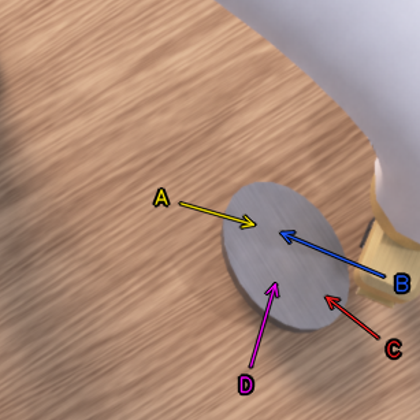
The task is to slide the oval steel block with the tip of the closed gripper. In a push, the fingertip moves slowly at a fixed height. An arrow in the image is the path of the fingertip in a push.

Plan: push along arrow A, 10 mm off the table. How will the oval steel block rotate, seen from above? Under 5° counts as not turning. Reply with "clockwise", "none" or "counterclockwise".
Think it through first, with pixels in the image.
The push goes from (180, 203) to (253, 224).
In the image, it goes mostly right.
The center of mass is at (283, 258).
The push's line passes above the center of mass.
Pushing right, above the center of mass, turns it clockwise.
Answer: clockwise
